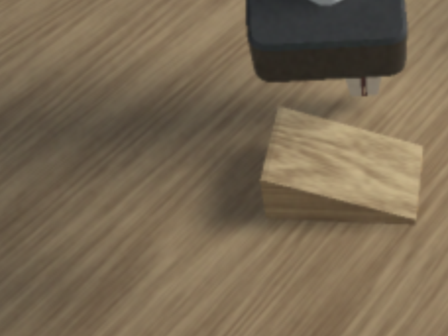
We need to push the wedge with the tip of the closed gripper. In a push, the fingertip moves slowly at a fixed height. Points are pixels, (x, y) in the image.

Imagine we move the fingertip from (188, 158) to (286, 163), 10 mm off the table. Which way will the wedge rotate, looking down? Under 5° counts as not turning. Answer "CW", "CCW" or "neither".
neither
